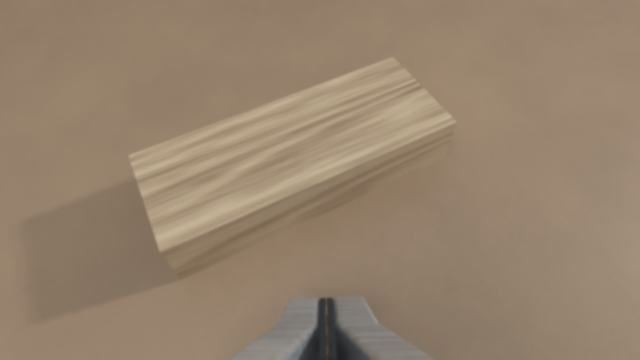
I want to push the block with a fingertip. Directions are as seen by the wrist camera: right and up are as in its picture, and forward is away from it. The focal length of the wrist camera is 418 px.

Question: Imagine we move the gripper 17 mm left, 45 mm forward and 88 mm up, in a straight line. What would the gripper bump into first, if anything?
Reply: The block

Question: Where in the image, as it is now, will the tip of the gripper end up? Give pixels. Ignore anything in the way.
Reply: (280, 66)

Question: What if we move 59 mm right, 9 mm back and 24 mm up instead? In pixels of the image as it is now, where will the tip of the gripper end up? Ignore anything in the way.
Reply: (553, 257)
